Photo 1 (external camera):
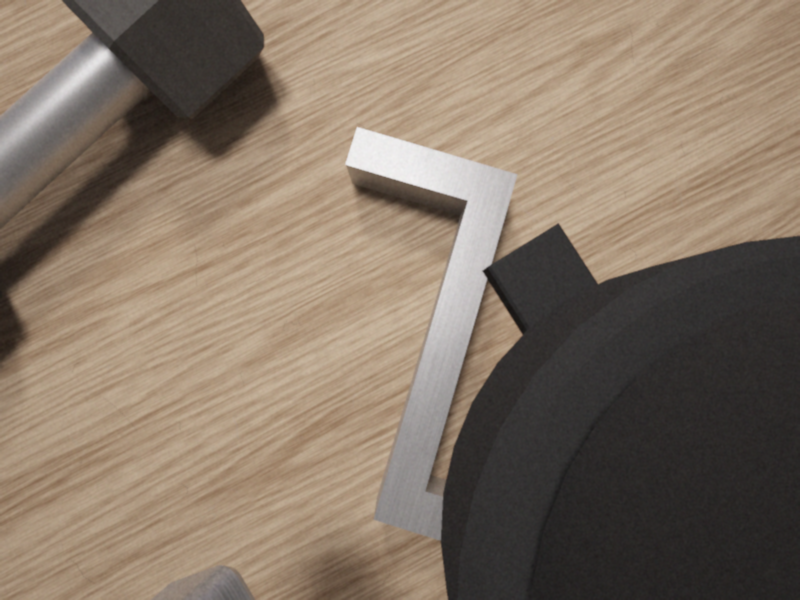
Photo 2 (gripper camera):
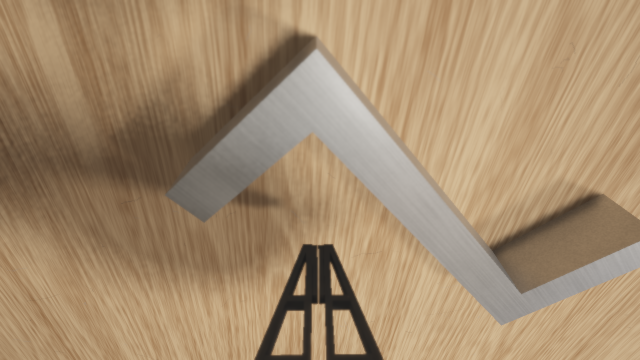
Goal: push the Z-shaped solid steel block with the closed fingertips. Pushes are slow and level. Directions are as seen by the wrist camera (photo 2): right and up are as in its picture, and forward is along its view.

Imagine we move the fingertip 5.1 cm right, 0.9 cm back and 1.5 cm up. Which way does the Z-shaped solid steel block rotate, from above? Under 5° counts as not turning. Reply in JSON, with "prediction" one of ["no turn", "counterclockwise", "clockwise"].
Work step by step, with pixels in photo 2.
The push goes from (317, 248) to (472, 209).
In photo 2, it goes mostly right.
The center of mass is at (425, 206). Projected to the push's height, it's at (432, 220).
The push's line passes through the center of mass.
Pushing right, through the center of mass, slides it with almost no turn.
Answer: {"prediction": "no turn"}
